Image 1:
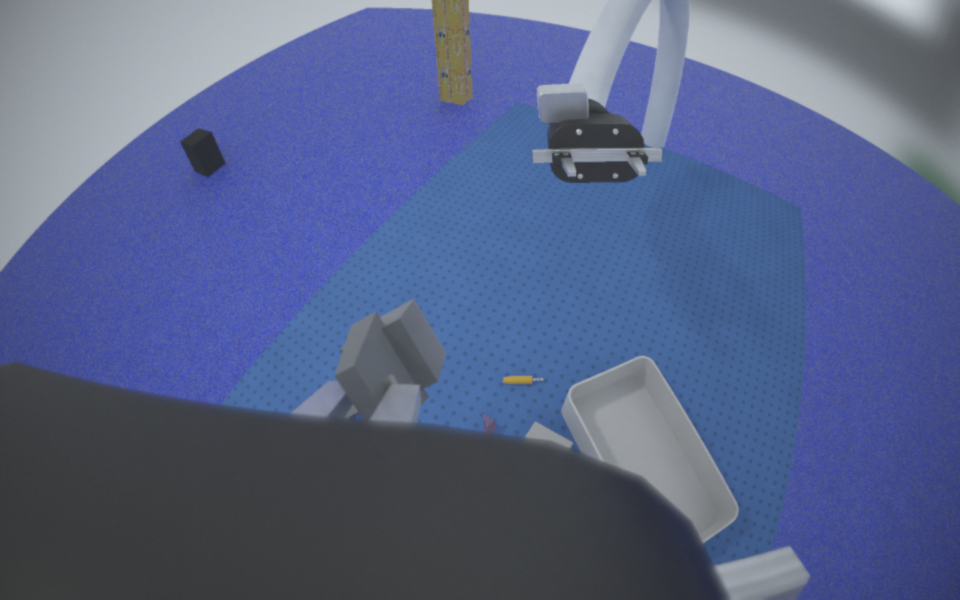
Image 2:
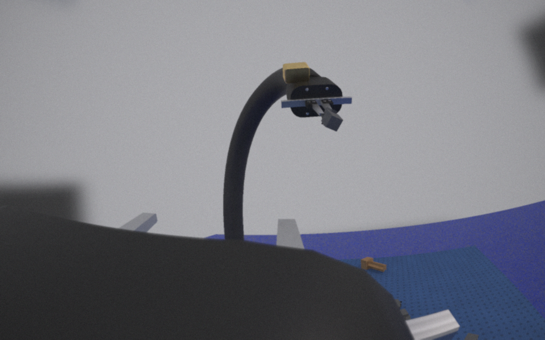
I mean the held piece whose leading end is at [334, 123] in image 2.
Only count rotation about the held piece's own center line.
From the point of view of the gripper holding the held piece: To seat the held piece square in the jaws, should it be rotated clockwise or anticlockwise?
clockwise
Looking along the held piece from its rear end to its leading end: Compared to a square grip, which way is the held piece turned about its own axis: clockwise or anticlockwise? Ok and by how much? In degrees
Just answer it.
27.6° anticlockwise
